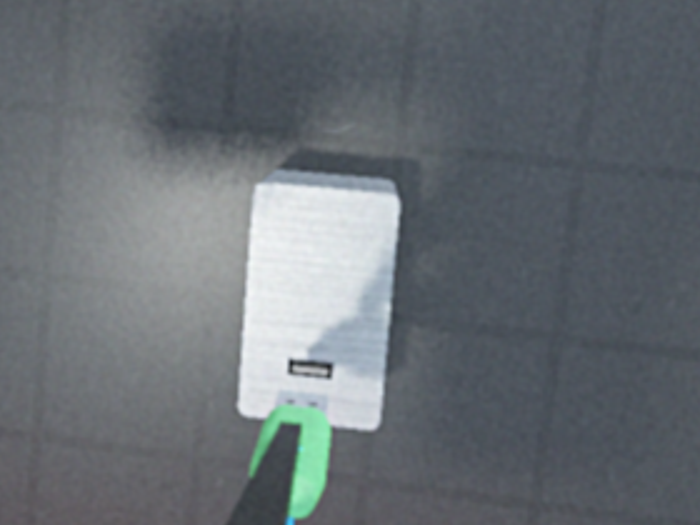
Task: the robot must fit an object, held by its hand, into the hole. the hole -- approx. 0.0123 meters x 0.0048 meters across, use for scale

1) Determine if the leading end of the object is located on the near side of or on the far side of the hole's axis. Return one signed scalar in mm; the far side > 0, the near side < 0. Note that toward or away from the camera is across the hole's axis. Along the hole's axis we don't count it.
0

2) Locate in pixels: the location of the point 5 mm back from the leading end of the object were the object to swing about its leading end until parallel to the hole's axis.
[301, 410]

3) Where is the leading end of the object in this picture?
[303, 400]

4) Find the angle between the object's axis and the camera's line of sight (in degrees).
27.6

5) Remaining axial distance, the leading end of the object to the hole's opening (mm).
17 mm

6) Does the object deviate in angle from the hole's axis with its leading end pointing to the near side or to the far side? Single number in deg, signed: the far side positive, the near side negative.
+0.1

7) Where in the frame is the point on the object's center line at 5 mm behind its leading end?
[301, 410]

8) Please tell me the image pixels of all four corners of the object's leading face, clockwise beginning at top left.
[279, 388], [329, 393], [327, 412], [278, 406]

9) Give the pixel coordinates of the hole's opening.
[310, 368]

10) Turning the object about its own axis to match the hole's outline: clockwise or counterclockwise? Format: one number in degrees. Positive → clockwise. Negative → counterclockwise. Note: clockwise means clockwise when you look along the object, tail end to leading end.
0.0
